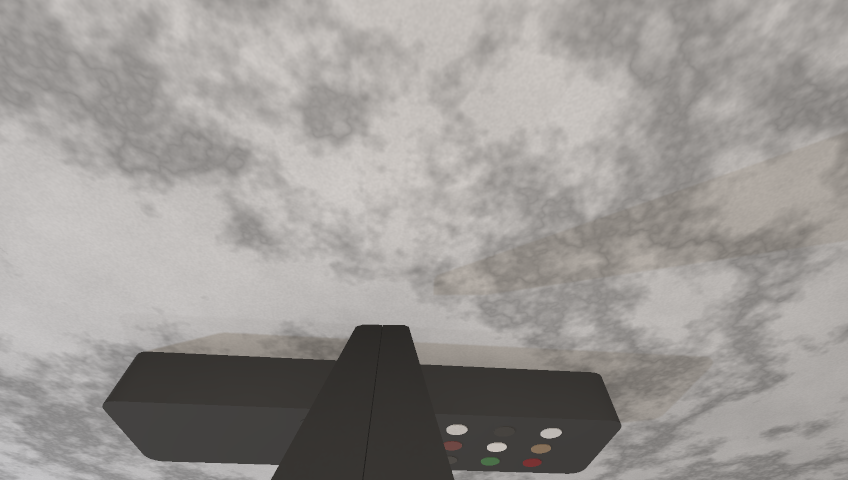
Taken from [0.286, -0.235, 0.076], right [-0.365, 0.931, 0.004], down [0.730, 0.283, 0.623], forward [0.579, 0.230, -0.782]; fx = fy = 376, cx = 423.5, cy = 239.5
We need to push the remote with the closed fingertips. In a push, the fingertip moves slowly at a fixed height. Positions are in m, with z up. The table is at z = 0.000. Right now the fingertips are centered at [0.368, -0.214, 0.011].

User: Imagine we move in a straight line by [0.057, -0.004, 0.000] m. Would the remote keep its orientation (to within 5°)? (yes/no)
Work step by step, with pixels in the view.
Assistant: The push goes from [383, 331] to [325, 421].
In the view, it goes mostly down.
The center of mass is at [374, 417]. Projected to the push's height, it's at [374, 422].
The push's line passes left of the center of mass.
Pushing down, left of the center of mass, turns it counterclockwise.
Answer: no
